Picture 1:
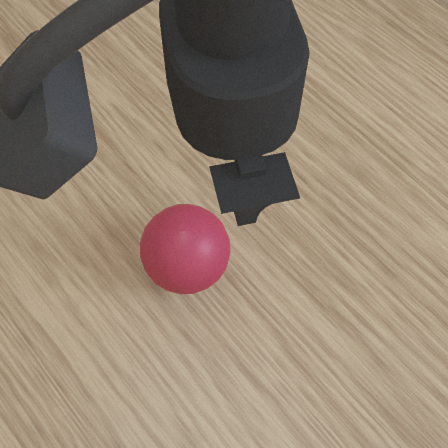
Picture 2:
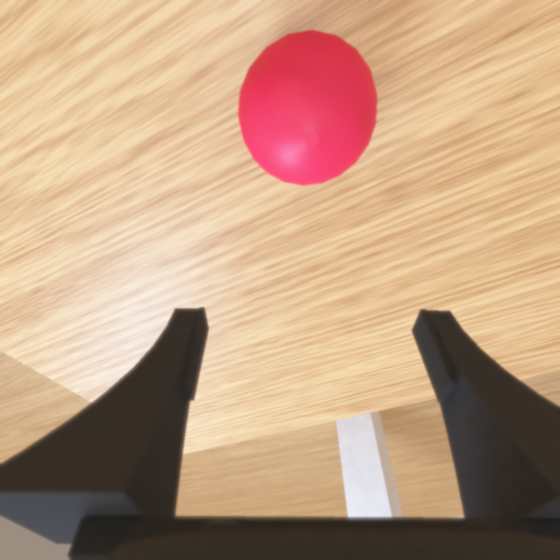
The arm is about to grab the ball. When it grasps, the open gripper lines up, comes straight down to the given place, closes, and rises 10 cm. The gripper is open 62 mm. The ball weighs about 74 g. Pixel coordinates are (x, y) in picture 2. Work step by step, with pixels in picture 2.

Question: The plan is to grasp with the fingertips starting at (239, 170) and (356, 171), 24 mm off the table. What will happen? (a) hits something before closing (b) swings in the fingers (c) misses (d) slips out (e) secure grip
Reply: Way in: clear.
The fingers overlap it by 26 mm from their tips.
They meet a corner or a slope.
That's too steep for friction to hold.
Answer: d
